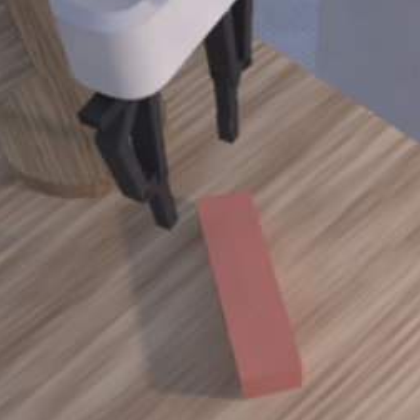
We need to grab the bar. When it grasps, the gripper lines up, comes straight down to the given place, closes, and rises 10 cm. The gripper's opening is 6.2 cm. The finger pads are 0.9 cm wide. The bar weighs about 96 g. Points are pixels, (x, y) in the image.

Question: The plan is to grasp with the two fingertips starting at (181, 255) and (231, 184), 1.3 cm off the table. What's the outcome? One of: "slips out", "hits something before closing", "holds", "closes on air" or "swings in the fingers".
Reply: slips out
